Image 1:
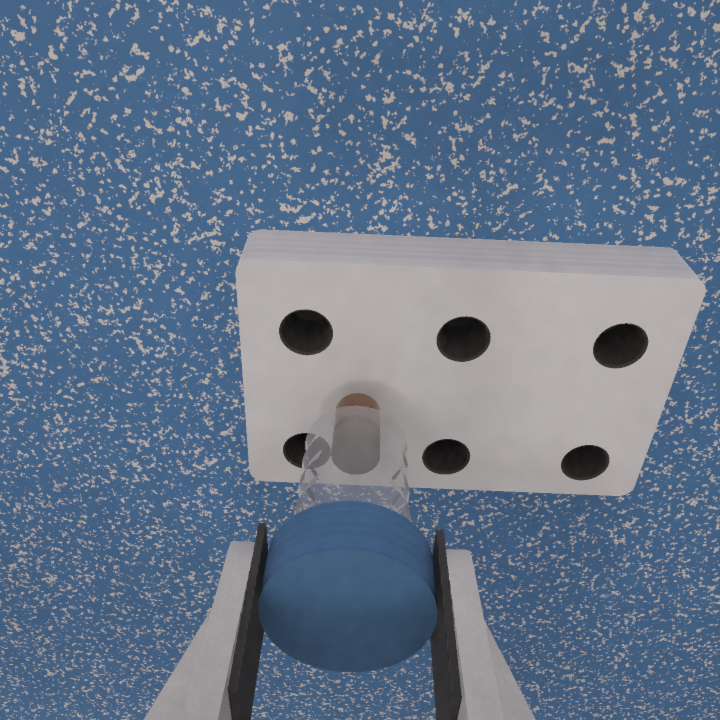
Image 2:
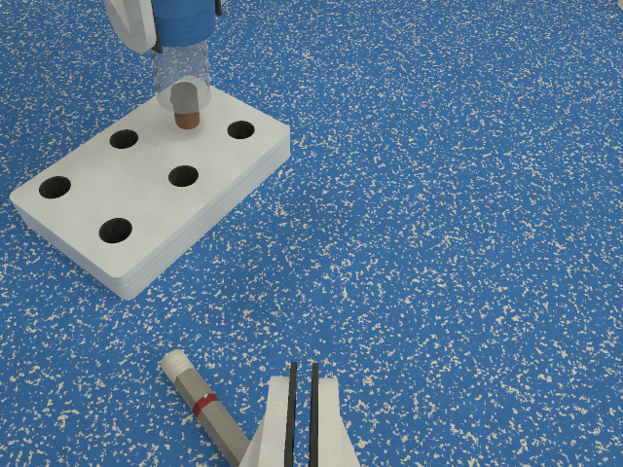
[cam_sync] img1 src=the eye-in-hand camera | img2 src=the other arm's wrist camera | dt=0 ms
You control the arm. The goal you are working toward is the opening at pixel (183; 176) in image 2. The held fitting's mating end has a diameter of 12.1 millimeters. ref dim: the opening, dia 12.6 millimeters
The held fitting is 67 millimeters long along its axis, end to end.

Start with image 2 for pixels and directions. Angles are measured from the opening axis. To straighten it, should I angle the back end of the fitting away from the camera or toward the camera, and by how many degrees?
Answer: Away from the camera, 3 degrees
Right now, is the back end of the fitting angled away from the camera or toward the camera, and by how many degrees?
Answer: Toward the camera, 3 degrees
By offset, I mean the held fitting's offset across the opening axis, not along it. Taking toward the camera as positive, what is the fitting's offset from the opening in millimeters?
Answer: -33.6 mm
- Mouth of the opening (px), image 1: [463, 339]
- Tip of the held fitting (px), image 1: [357, 410]
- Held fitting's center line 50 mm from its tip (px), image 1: [351, 546]
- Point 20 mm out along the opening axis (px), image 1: [472, 385]
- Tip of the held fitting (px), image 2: [187, 121]
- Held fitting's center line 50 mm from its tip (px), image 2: [176, 32]
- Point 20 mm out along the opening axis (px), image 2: [175, 144]
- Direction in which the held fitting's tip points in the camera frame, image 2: [-0.10, 0.58, 0.81]
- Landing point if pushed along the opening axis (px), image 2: [188, 126]
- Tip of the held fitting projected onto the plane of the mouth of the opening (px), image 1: [358, 403]
